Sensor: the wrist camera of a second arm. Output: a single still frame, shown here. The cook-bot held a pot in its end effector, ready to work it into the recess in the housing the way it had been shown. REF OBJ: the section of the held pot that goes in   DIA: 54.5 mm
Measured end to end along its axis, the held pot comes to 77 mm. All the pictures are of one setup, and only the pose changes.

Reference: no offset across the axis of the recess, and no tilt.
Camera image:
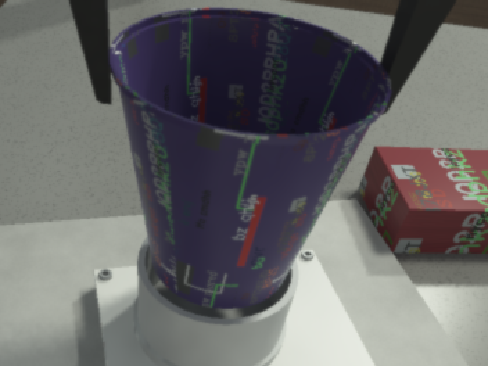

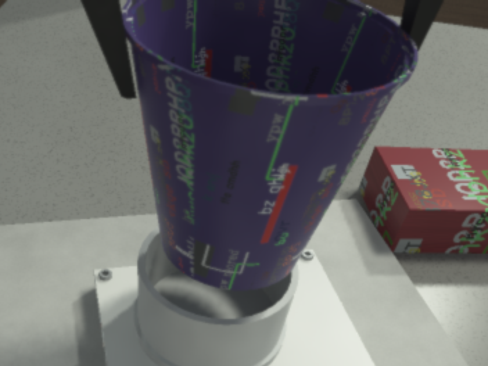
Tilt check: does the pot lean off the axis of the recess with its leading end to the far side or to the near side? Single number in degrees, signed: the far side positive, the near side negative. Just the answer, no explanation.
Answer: 0

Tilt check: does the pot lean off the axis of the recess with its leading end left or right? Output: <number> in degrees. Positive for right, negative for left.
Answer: 0

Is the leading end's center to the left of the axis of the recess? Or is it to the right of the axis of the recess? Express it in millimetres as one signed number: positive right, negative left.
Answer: 3.1

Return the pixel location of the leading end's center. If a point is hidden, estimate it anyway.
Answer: (230, 240)

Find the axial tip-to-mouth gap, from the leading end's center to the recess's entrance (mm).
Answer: 12.0

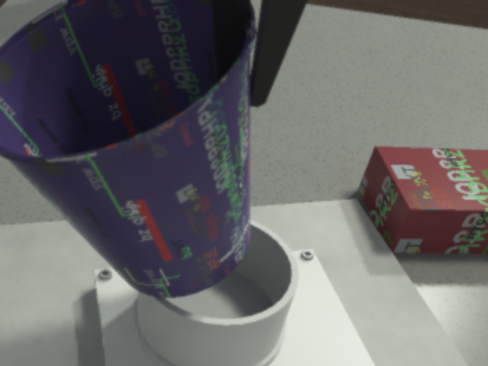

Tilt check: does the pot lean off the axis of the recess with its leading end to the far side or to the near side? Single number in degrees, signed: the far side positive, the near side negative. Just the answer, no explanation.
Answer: 9

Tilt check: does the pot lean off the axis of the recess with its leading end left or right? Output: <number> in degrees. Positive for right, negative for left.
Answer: 18

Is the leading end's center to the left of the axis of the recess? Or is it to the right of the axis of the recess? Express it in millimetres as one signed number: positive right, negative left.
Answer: -16.0

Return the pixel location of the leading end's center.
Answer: (181, 240)

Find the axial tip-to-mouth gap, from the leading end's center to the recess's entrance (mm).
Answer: 9.6

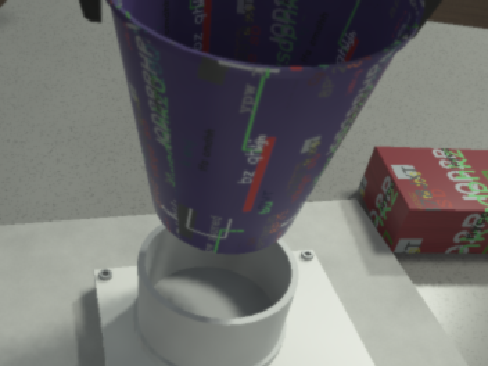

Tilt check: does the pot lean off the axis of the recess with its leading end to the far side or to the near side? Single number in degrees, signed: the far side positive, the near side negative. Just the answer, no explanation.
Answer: 9

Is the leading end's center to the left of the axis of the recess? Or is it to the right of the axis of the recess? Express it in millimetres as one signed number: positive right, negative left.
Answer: -1.7

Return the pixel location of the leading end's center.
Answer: (224, 198)

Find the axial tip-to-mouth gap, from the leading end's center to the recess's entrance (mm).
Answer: 26.2

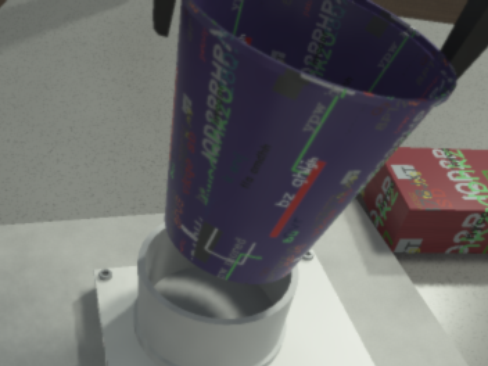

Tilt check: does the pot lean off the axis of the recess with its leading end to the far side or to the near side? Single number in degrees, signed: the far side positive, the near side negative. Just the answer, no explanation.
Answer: -2

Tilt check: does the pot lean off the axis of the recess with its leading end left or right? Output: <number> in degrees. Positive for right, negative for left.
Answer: -10

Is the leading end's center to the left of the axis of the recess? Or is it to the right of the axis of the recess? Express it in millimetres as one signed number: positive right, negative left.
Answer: 3.5

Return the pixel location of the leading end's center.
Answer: (232, 232)

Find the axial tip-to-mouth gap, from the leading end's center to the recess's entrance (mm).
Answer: 15.3

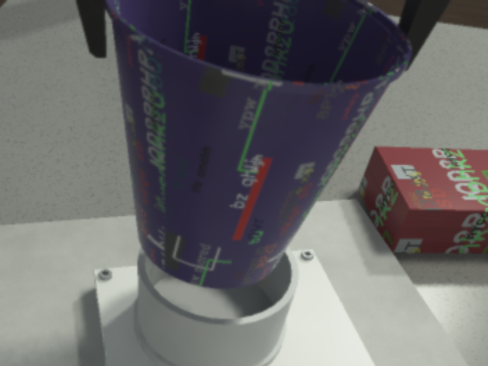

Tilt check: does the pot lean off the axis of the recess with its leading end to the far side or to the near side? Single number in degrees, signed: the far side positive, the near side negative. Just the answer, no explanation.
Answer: -1

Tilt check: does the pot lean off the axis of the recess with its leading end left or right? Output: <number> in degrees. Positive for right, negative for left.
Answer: -4

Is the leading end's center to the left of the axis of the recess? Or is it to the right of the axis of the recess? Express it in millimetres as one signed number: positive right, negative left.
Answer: -4.9

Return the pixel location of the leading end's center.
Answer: (210, 236)

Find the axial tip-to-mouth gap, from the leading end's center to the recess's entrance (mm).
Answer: 17.2

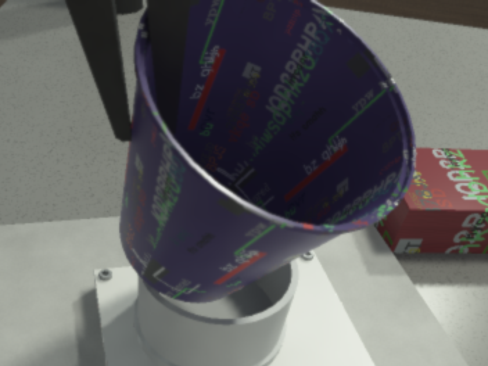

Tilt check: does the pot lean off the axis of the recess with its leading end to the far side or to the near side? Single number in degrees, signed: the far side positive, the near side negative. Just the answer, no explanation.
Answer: 16

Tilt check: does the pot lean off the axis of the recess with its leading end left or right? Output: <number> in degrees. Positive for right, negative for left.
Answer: -18

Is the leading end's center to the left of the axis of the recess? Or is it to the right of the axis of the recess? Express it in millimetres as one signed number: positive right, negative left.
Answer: -13.4

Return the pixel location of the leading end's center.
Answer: (188, 238)

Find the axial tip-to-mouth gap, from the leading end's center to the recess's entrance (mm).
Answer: 11.6

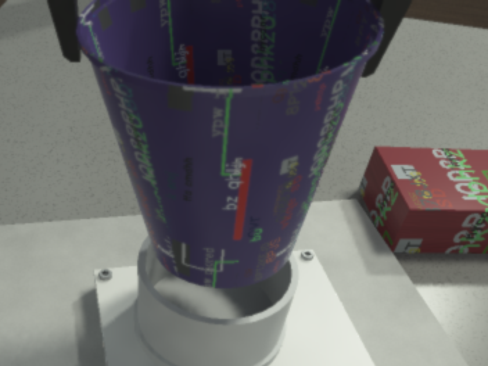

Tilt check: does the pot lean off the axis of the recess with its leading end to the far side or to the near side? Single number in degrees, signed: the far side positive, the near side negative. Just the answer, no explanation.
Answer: 1

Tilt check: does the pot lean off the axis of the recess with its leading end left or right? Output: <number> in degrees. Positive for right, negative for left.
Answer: 6

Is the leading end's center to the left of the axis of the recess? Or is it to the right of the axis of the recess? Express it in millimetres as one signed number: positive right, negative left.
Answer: -0.1

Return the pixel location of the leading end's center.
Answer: (222, 237)

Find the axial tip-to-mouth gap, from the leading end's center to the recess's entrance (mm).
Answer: 14.3
